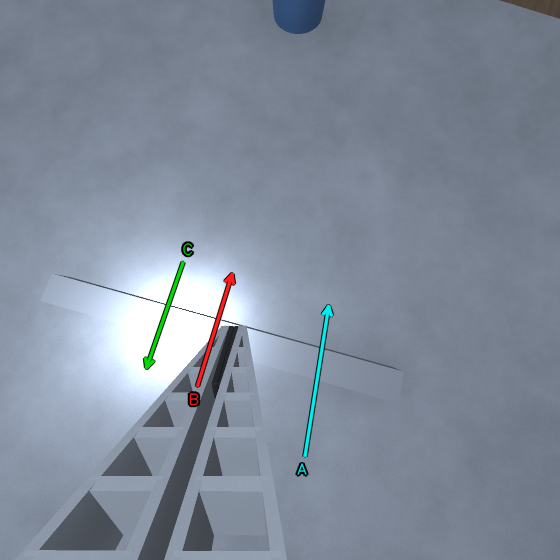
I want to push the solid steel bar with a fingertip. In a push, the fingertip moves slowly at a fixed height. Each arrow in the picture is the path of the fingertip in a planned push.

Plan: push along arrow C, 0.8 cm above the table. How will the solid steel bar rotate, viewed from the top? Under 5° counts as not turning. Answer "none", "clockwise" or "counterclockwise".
counterclockwise
